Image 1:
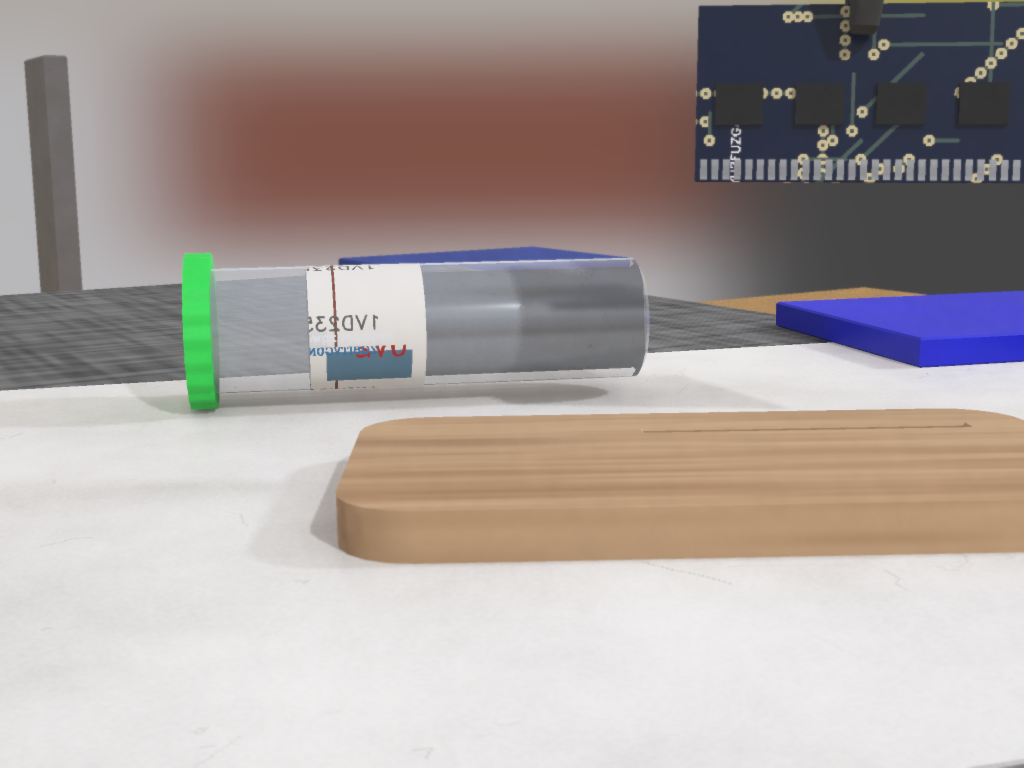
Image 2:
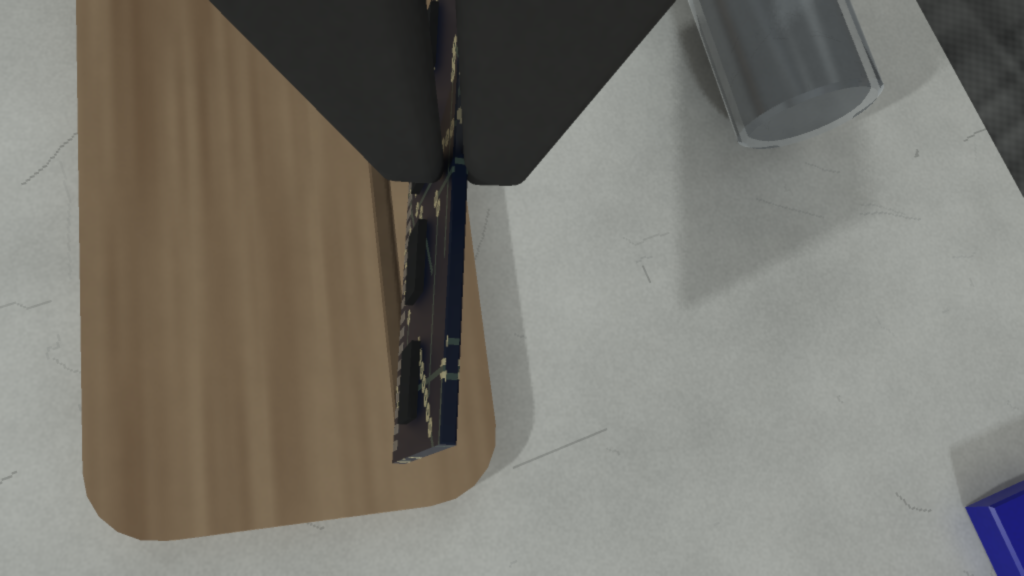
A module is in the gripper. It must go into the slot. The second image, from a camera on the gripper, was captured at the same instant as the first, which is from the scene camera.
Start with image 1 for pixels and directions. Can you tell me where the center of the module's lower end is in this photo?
[858, 182]
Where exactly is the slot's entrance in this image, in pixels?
[805, 427]
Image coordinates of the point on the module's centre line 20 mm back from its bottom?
[861, 68]
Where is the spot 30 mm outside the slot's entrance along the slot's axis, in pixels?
[809, 263]
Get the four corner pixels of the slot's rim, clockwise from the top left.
[643, 428], [963, 422], [969, 426], [645, 432]
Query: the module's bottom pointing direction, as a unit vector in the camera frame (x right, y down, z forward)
[-0.01, 1.00, 0.08]
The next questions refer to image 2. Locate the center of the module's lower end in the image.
[411, 242]
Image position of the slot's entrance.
[391, 274]
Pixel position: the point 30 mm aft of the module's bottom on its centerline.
[459, 156]
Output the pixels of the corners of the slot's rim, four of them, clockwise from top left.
[367, 126], [384, 125], [417, 436], [398, 438]
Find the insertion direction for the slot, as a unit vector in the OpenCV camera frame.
[-0.17, 0.26, 0.95]
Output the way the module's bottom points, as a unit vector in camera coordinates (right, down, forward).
[-0.26, 0.25, 0.93]
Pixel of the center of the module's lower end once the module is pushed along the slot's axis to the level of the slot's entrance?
[394, 318]
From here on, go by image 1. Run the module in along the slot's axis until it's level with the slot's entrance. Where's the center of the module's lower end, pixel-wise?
[850, 426]
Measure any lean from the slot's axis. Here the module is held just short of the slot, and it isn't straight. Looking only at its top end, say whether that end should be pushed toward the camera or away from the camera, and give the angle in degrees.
Toward the camera, 5°
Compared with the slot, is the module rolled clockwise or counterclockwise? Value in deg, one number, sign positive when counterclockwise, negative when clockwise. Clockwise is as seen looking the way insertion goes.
-9
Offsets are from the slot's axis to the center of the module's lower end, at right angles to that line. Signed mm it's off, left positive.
-8.0 mm
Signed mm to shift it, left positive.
8.0 mm
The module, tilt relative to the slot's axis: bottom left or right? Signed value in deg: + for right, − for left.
0
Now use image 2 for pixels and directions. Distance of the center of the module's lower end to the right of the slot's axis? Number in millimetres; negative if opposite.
0.8
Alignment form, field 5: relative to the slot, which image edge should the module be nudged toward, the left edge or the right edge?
Left edge
